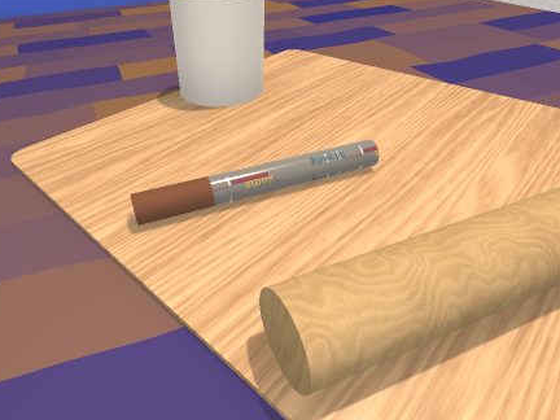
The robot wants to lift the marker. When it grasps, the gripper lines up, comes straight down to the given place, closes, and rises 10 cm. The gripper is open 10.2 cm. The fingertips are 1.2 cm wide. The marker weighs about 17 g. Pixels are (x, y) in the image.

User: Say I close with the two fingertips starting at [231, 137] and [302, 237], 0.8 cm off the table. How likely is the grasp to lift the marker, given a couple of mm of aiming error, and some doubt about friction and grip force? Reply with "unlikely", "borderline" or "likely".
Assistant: borderline
